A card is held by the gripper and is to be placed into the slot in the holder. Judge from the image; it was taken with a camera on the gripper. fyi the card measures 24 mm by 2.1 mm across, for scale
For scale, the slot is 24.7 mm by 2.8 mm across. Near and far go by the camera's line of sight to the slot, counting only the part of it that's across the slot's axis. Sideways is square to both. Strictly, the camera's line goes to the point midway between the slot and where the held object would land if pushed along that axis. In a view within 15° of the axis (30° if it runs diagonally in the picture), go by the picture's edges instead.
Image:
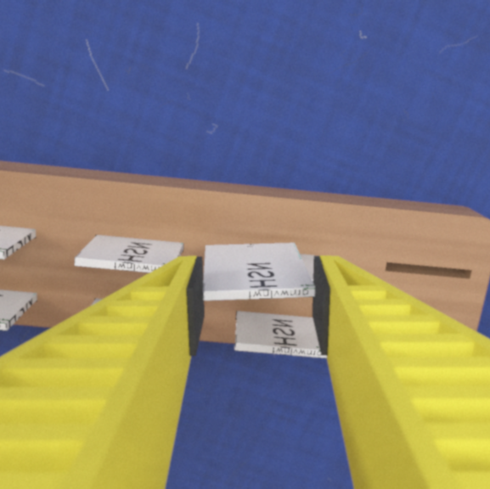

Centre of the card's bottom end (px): (250, 247)
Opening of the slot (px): (428, 270)
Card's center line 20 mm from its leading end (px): (255, 274)
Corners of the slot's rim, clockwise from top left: (386, 261), (472, 269), (469, 279), (384, 271)
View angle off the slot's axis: 27 degrees
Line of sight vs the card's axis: 19 degrees
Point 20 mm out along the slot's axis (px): (454, 297)
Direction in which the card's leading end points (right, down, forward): [-0.07, -0.31, 0.95]
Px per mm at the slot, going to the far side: 3.2
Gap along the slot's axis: 0.49 cm
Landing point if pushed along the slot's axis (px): (250, 242)
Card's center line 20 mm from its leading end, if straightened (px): (250, 272)

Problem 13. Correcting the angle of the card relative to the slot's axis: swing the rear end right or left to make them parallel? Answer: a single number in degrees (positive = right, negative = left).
-3

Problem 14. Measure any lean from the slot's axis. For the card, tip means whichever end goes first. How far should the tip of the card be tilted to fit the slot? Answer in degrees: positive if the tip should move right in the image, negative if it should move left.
+3°

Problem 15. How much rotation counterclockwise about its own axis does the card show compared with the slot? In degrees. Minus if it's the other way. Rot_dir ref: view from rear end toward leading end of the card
6

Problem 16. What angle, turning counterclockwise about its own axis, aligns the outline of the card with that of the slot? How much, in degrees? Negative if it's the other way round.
-6

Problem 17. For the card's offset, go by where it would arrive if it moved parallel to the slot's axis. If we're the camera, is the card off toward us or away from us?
toward us

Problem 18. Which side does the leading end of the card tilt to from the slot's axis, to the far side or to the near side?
Near side

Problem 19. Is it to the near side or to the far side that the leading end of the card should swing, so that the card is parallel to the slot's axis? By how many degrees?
3 degrees to the far side
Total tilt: 4 degrees
